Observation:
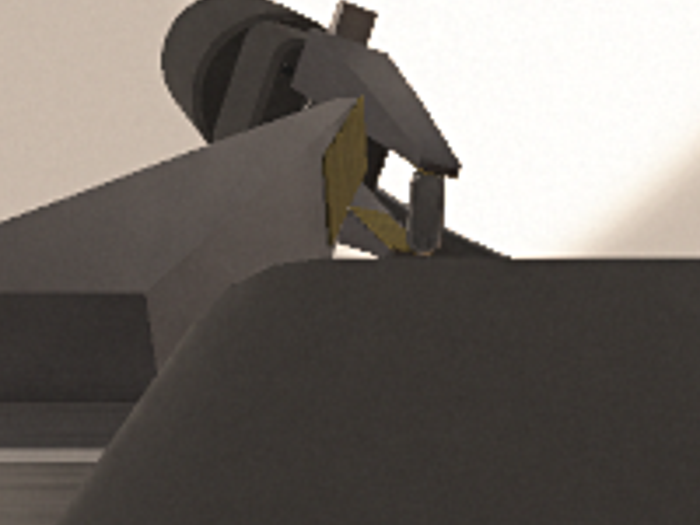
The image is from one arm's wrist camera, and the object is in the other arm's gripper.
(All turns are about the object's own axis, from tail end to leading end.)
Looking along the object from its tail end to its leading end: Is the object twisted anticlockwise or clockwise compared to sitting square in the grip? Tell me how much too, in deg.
Clockwise, 15°
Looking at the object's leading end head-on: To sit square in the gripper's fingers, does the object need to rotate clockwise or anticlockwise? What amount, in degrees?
Clockwise, 15°
